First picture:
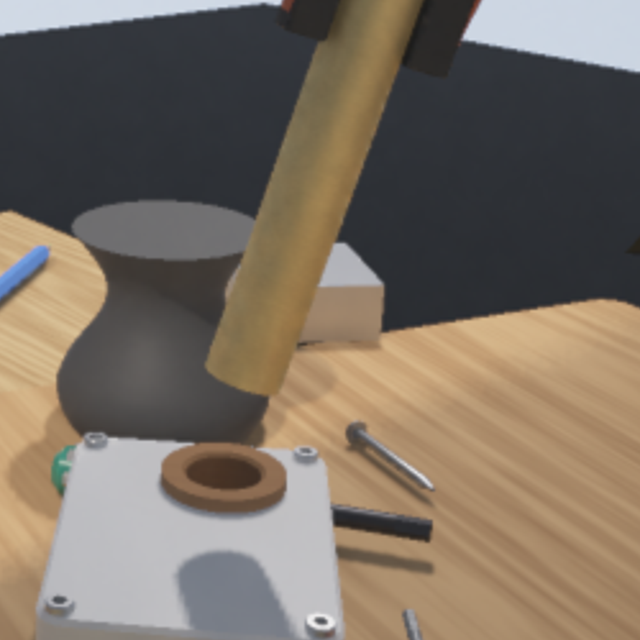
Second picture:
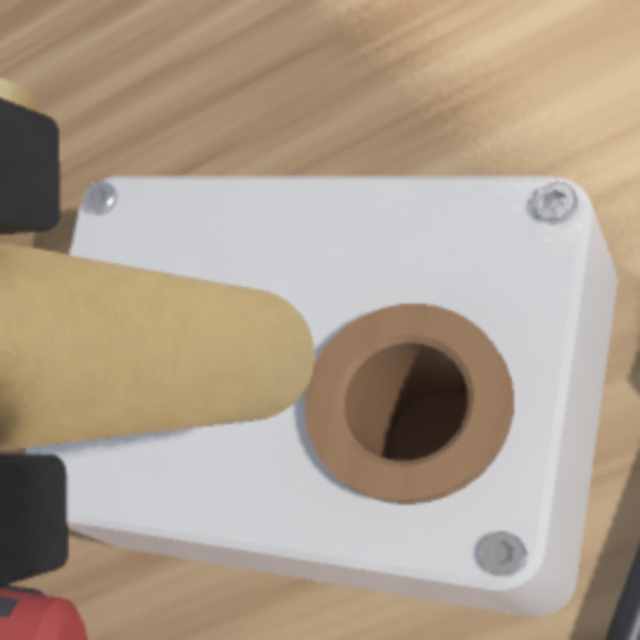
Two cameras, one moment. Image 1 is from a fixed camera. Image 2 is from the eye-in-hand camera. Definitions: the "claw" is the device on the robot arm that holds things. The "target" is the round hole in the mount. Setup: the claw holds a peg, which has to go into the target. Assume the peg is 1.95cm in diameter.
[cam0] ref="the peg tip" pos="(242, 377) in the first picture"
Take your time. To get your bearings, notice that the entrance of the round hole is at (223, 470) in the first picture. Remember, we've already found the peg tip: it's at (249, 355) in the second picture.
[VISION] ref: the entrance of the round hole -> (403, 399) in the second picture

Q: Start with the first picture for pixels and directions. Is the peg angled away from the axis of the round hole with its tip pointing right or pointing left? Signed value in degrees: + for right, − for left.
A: -15.9
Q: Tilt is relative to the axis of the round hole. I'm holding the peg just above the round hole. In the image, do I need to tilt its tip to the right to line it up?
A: Yes
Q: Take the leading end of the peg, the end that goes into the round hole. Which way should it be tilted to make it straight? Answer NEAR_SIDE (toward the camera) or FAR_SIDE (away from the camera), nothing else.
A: FAR_SIDE
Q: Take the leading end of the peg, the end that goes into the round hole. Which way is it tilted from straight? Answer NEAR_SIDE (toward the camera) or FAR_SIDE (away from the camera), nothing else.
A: NEAR_SIDE
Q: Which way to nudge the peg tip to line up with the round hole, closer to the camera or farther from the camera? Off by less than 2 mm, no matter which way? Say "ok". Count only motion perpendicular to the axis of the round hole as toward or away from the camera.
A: Farther
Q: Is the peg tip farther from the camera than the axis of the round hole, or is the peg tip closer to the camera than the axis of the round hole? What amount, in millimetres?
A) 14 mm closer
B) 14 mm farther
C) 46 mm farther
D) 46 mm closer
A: A
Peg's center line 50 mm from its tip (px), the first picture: (309, 190)
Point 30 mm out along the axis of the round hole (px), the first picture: (228, 365)
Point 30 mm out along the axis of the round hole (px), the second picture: (349, 344)
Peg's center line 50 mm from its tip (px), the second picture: (116, 350)
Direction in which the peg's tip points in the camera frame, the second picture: [0.45, -0.01, 0.89]
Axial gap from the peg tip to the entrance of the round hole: 33 mm
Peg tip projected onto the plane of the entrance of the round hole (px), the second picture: (318, 411)
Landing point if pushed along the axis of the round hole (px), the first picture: (236, 495)
